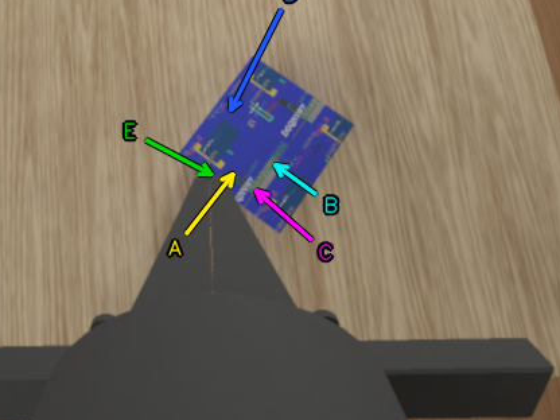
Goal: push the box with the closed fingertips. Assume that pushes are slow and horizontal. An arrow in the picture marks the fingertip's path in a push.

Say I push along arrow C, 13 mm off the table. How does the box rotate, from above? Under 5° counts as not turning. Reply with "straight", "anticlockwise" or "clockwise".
clockwise
